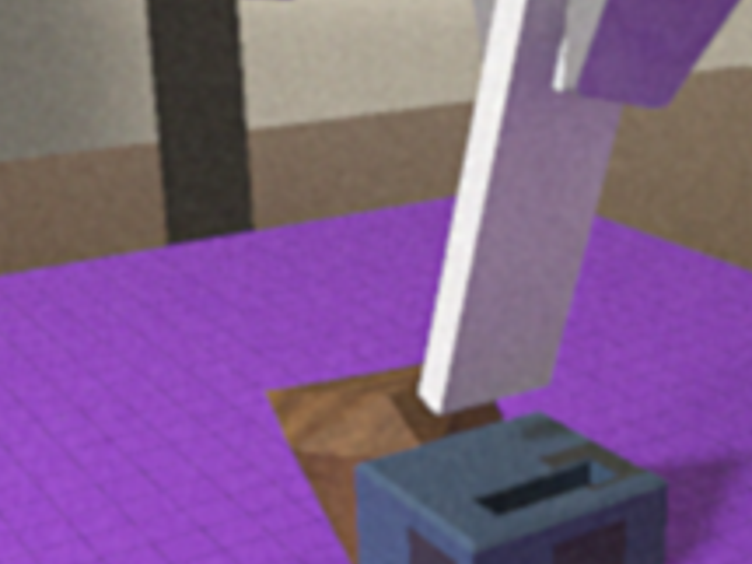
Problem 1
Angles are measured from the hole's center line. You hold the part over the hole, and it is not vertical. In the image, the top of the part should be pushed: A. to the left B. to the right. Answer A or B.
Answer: A
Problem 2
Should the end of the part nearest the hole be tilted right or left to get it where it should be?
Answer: right
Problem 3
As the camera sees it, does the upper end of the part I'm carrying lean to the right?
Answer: Yes
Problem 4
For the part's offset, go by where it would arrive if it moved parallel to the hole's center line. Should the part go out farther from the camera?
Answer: No
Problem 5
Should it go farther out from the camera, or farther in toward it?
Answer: Farther in toward the camera, 15.4 mm.
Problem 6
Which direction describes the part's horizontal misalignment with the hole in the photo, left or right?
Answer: Left
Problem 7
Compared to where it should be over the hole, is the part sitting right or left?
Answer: left
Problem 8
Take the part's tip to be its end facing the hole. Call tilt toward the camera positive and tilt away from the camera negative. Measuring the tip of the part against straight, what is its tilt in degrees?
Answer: -13.8°
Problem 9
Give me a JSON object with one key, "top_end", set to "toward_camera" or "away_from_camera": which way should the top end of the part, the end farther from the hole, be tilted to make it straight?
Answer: {"top_end": "away_from_camera"}
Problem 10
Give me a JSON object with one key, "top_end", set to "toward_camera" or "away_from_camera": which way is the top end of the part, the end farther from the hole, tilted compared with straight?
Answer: {"top_end": "toward_camera"}
